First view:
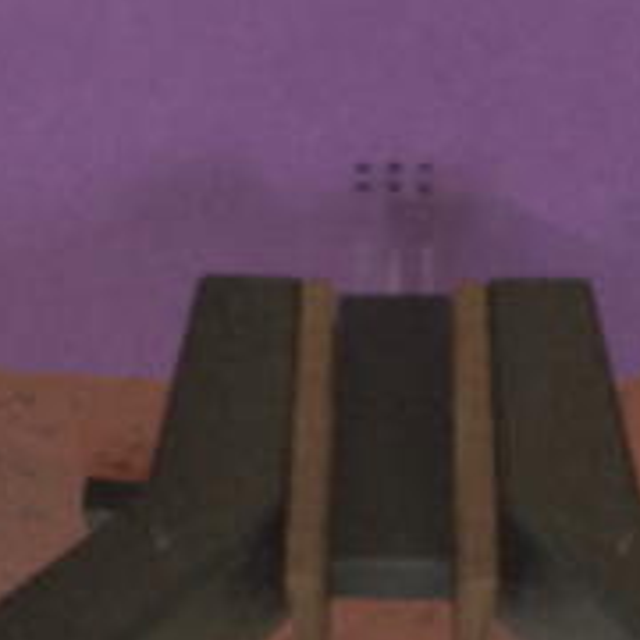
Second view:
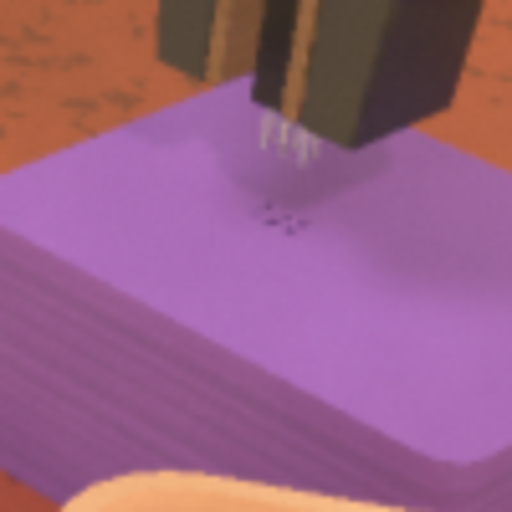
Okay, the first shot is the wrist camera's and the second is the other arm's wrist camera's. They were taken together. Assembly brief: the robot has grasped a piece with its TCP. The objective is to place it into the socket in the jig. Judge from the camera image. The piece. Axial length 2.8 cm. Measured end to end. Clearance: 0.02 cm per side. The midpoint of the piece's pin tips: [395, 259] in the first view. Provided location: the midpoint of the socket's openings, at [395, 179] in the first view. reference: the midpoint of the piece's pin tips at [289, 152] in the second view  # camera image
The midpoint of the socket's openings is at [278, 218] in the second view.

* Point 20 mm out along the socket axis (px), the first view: [393, 379]
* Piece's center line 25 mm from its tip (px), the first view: [392, 538]
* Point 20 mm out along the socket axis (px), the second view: [305, 59]
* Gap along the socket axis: 8.5 mm
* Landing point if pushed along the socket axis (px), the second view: [278, 218]
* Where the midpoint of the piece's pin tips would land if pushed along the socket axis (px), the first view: [395, 179]
